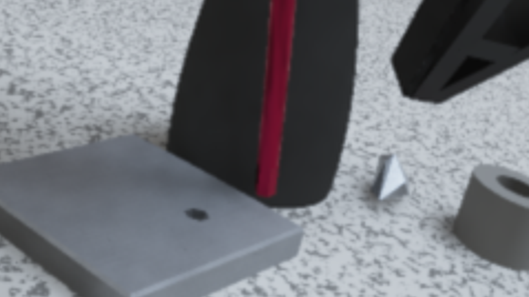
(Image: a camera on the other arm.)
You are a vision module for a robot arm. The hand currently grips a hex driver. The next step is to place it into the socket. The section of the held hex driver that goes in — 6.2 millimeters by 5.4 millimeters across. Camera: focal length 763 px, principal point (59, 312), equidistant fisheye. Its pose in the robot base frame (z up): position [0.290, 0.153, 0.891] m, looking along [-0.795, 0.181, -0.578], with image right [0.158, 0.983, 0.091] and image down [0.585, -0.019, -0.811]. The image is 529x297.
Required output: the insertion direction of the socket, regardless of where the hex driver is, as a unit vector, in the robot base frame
[0.00, 0.00, -1.00]
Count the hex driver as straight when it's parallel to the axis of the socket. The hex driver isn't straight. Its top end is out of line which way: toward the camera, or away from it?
toward
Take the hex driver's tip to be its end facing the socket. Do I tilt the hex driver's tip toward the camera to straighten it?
Yes.
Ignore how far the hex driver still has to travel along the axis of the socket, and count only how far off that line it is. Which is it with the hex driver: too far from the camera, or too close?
Too far from the camera, 22.5 mm.
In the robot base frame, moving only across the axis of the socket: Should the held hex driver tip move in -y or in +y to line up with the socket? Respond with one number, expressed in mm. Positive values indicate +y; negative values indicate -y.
-24.7
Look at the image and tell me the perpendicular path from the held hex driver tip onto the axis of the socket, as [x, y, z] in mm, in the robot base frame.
[12.9, -24.7, 0.0]
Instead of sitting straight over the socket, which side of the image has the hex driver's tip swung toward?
Right
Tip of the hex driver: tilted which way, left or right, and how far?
6° to the right
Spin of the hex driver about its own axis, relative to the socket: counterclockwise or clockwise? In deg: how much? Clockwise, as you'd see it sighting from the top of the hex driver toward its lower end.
Hard to tell from this view: probably between 32 degrees clockwise and 15 degrees counterclockwise. A closer look or another angle would help.
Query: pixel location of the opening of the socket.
(197, 214)
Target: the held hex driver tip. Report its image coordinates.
(264, 192)
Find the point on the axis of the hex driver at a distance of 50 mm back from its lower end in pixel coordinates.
(281, 27)
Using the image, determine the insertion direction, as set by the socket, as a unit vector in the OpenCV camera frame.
[-0.09, 0.81, 0.58]
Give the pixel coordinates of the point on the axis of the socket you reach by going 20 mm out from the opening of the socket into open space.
(211, 144)
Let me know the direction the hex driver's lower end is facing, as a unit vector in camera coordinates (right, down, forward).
[0.06, 0.73, 0.68]
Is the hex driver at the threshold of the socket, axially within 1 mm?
yes
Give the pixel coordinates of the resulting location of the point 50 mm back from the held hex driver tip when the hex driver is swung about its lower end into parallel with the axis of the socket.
(302, 22)
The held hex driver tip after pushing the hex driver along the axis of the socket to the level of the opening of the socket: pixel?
(263, 194)
